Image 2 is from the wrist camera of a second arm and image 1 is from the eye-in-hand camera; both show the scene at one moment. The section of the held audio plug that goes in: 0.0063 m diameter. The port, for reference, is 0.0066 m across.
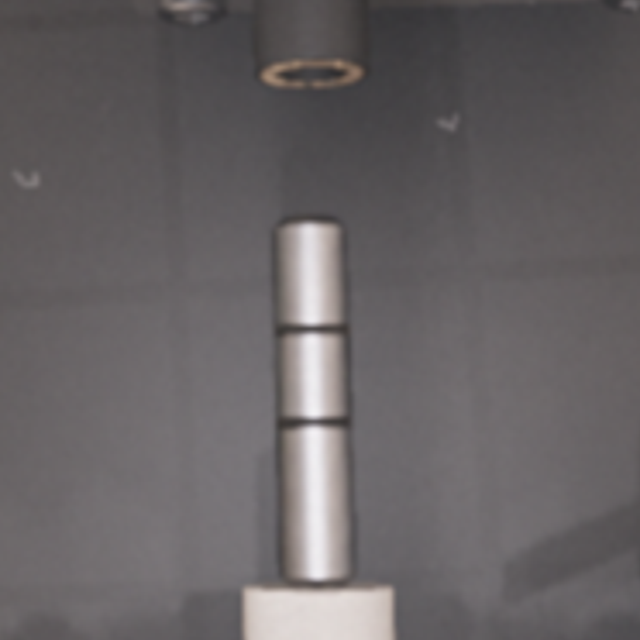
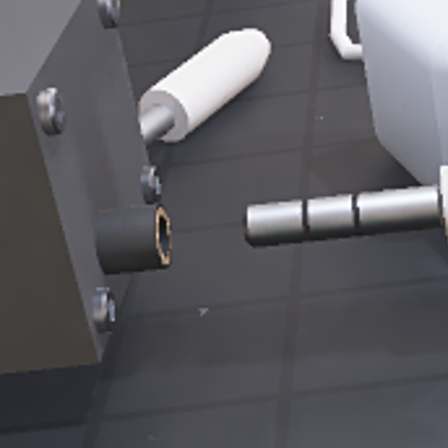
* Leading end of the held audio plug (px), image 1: (308, 219)
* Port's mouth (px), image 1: (312, 74)
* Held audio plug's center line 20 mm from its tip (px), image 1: (314, 460)
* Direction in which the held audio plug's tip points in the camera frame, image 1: [-0.01, -0.98, 0.19]
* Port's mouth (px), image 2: (163, 235)
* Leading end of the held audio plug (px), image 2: (245, 227)
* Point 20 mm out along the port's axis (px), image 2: (295, 221)
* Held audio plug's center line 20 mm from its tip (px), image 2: (378, 213)
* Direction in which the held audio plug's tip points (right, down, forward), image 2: [-0.99, 0.11, 0.07]
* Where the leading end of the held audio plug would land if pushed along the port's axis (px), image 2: (162, 236)
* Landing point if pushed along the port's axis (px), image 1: (305, 73)

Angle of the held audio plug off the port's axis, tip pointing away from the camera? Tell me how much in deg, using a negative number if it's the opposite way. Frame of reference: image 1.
0
